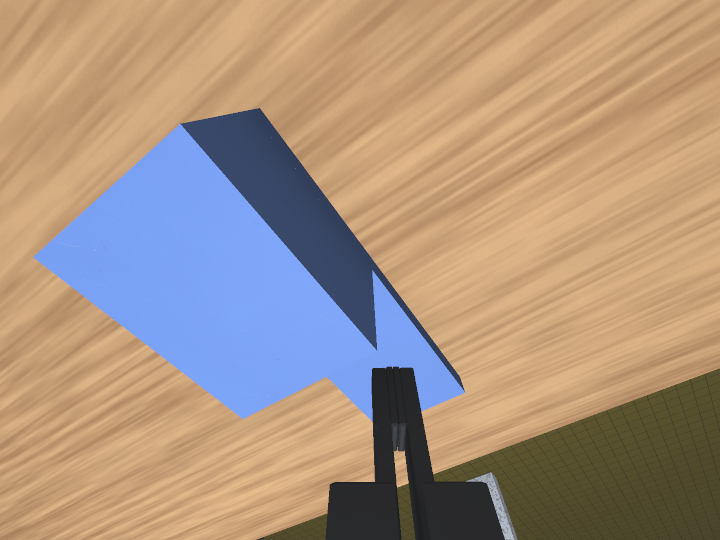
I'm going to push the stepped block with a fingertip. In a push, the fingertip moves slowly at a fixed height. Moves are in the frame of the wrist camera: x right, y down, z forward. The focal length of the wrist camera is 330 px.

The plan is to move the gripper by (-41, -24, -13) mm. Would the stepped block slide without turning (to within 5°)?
Yes

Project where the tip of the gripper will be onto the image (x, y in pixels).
(268, 317)

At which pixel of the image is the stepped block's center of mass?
(282, 281)

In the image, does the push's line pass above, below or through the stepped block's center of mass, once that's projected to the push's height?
Through it

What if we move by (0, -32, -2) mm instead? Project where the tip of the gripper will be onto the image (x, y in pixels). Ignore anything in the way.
(392, 290)

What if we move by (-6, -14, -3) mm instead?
(375, 341)

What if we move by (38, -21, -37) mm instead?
(558, 343)
